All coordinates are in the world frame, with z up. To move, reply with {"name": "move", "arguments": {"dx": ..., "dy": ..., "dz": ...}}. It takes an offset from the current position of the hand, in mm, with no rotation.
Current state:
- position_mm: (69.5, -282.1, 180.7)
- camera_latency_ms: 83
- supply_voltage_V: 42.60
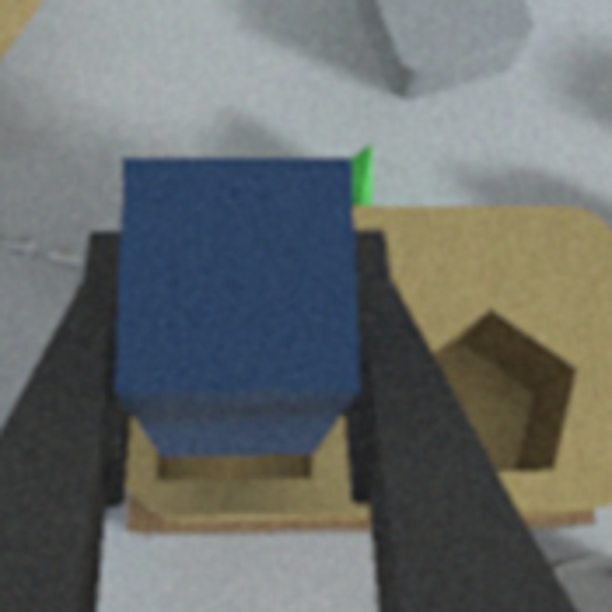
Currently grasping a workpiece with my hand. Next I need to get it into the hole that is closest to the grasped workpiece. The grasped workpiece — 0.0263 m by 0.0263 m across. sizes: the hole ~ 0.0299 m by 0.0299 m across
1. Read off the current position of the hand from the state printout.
(69.5, -282.1, 180.7)
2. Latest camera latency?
83 ms
